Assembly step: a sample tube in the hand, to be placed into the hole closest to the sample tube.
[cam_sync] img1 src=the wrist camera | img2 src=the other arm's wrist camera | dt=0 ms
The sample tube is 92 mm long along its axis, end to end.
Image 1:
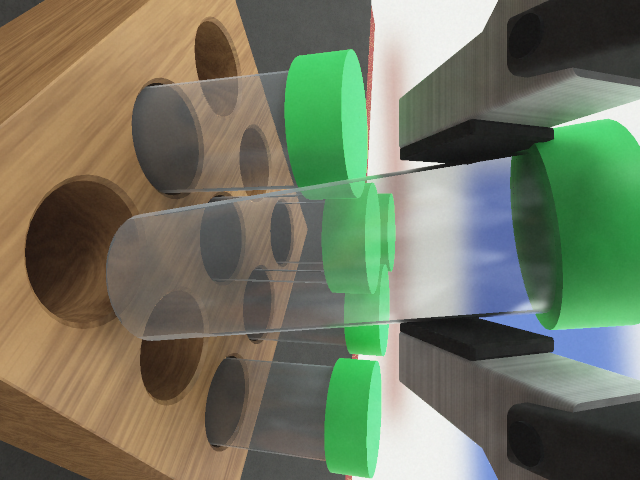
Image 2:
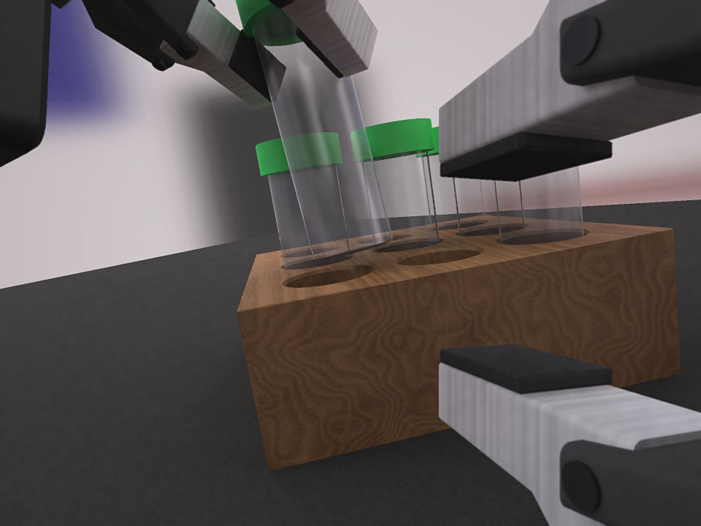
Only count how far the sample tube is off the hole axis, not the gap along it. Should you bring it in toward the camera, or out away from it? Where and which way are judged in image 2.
In toward the camera
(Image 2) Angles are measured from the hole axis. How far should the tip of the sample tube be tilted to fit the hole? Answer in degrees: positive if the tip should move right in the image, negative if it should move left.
-5°
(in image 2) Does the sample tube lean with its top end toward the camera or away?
away
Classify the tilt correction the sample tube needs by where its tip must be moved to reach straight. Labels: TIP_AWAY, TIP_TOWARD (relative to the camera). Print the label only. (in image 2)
TIP_AWAY
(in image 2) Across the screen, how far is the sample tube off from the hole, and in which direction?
10.3 mm to the right
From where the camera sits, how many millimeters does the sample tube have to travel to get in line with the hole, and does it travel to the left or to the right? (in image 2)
10.3 mm, to the left
